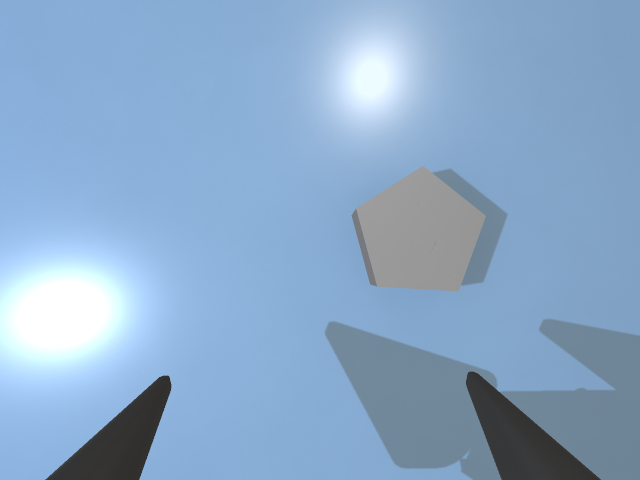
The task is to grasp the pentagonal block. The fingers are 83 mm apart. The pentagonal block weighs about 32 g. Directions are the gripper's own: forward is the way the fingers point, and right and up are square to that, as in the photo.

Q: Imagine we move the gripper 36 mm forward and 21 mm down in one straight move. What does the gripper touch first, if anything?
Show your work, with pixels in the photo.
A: Path of the gripper's tip: (318, 379) to (318, 349)
Height above the table: 60 mm to 18 mm
Nothing is in the way.
Answer: Nothing
